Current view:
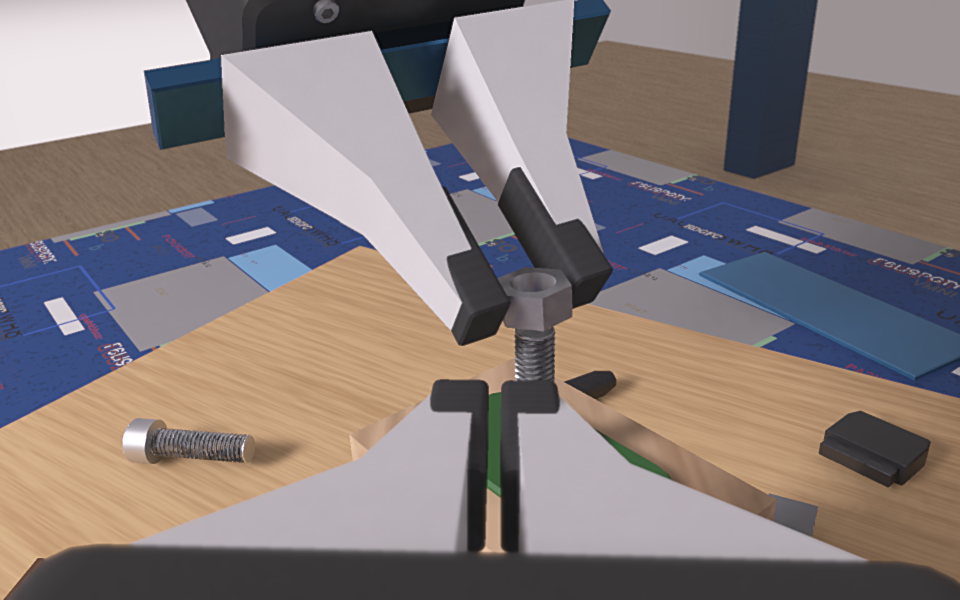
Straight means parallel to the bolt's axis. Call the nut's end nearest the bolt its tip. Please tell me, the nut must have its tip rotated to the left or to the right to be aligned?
To the left.

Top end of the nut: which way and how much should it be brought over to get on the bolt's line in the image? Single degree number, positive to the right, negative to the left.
2.7°
